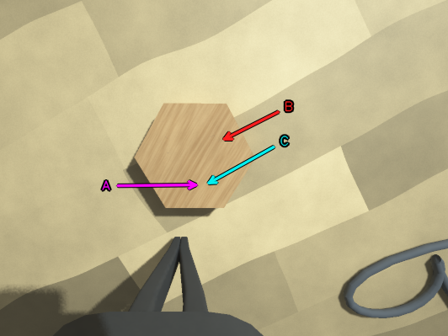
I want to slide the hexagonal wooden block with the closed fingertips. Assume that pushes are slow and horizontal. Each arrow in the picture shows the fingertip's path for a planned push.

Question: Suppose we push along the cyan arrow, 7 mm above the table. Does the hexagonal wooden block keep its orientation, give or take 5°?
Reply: No.

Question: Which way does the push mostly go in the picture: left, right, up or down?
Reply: left

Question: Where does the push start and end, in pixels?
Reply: From (273, 147) to (209, 182)
